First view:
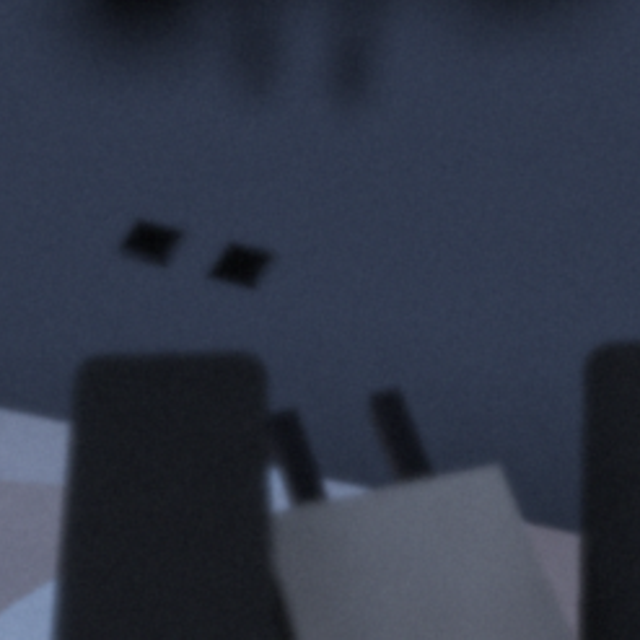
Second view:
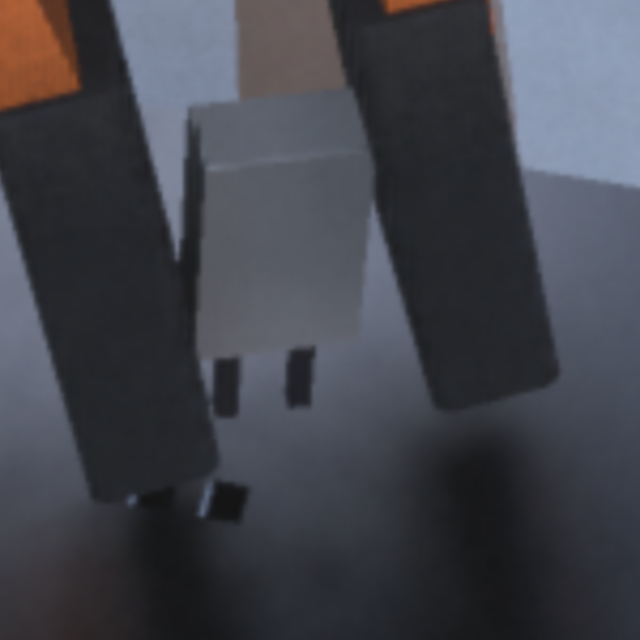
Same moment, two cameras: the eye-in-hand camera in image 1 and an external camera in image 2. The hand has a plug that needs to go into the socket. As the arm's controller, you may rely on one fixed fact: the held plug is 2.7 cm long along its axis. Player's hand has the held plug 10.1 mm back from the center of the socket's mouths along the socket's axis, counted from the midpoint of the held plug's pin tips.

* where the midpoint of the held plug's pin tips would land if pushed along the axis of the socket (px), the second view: (271, 471)
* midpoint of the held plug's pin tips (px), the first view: (333, 412)
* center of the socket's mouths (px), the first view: (198, 255)
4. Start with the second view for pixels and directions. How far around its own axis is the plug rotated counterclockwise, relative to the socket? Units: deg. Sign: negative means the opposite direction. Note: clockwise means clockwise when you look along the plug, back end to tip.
26.1
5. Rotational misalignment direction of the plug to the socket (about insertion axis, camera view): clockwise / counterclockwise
counterclockwise
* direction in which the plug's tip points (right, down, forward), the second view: [-0.12, 0.78, 0.62]
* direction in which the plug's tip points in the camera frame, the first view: [-0.25, -0.45, 0.86]
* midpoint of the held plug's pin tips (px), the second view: (261, 404)
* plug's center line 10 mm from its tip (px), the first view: (388, 562)
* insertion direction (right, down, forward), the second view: [-0.01, 0.60, 0.80]
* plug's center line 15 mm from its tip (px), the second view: (272, 251)
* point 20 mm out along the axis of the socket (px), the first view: (220, 609)
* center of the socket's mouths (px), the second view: (189, 495)
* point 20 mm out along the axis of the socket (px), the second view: (163, 359)
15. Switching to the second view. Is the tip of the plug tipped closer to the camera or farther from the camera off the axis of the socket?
closer
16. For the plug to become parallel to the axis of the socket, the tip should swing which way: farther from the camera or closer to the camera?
farther
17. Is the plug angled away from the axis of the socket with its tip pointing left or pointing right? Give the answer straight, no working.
left
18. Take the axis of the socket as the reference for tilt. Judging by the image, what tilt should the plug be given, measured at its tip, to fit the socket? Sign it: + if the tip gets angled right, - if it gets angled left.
9.0°
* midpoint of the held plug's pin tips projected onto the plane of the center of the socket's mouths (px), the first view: (316, 244)
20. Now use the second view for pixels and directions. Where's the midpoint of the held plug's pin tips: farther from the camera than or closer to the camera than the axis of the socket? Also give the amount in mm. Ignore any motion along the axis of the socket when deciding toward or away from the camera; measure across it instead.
1 mm farther
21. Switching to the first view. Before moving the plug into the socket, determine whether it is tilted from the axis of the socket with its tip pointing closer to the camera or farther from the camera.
farther
